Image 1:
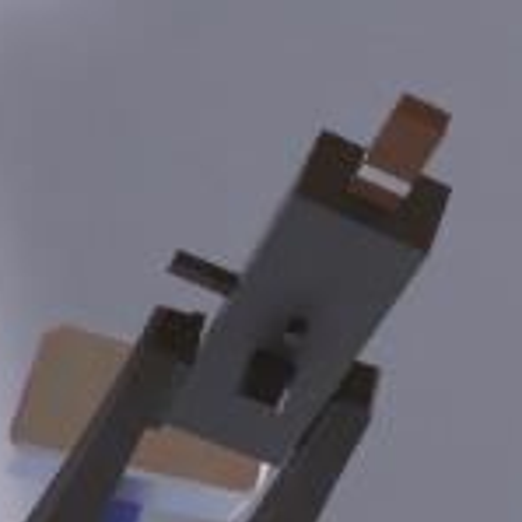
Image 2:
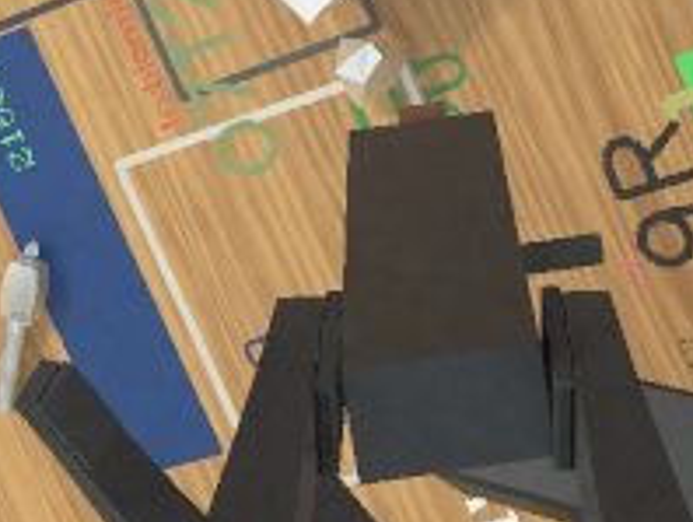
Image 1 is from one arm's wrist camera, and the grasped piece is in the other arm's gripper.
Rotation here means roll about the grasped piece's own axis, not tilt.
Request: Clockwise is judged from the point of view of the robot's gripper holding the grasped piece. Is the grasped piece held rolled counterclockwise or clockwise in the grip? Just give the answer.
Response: Counterclockwise
